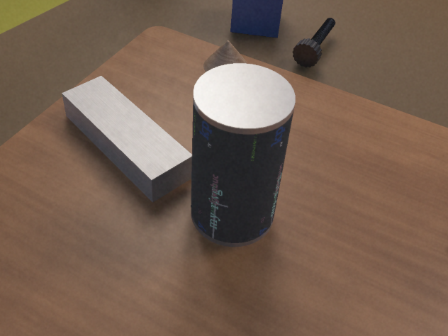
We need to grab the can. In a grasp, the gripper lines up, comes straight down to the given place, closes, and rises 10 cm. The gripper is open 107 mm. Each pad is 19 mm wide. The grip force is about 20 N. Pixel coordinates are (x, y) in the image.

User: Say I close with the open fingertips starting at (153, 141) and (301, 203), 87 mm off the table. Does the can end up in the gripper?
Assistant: No.
